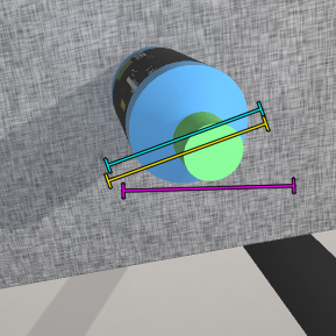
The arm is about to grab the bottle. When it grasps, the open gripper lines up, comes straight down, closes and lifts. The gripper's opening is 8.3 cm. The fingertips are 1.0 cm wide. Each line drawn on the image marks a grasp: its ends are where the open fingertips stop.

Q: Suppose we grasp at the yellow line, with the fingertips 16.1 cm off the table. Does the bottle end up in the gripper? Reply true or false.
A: true
